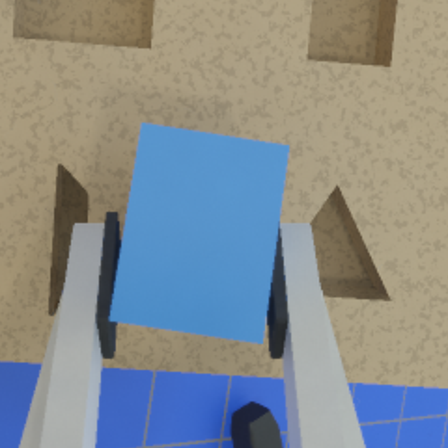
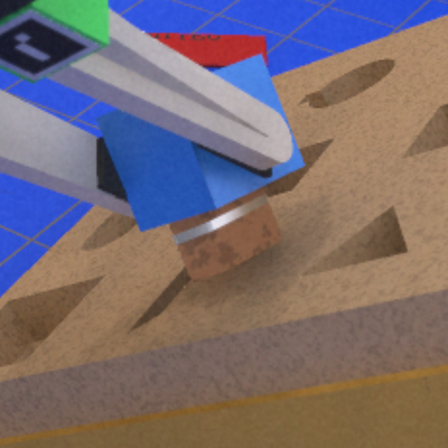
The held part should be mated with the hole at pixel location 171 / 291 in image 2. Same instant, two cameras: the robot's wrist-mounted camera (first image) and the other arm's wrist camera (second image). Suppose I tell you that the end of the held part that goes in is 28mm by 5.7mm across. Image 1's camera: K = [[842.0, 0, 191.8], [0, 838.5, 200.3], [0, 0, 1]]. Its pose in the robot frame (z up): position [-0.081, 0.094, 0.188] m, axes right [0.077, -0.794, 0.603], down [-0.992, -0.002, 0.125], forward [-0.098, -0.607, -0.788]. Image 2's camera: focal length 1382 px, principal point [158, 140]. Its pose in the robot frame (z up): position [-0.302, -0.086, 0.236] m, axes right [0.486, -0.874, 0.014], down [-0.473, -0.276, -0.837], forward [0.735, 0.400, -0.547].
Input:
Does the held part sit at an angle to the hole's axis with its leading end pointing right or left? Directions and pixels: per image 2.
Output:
left
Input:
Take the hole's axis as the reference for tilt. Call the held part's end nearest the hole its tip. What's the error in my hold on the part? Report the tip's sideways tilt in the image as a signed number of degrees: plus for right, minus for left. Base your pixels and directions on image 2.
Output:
-9°
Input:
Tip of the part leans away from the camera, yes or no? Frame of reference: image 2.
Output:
No
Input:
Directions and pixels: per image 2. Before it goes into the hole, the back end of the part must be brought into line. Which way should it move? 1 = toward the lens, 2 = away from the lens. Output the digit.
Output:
1
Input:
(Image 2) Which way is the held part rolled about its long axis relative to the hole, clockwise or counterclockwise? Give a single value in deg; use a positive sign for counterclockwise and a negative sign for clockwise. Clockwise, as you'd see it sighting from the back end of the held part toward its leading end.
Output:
-5
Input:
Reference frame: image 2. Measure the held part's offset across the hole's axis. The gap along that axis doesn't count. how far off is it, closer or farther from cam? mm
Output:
closer, 15.1 mm
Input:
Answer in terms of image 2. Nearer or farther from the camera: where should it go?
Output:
farther
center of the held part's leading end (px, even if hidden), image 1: [191, 254]
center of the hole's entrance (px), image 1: [69, 241]
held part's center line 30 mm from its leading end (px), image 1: [199, 236]
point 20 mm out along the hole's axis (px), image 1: [57, 260]
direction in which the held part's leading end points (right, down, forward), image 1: [-0.04, 0.15, 0.99]
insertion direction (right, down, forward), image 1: [-0.05, -0.10, 0.99]
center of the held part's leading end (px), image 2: [246, 257]
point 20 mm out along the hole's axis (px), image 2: [124, 210]
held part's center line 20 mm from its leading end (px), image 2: [209, 162]
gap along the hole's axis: 3.5 mm
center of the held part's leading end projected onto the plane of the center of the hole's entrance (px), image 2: [254, 271]
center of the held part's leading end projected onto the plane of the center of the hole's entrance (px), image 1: [190, 251]
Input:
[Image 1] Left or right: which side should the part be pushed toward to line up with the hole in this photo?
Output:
left
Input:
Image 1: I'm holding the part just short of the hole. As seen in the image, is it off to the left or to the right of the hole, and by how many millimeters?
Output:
To the right, 22.3 mm
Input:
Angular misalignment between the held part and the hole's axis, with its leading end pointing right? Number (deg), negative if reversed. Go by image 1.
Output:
0
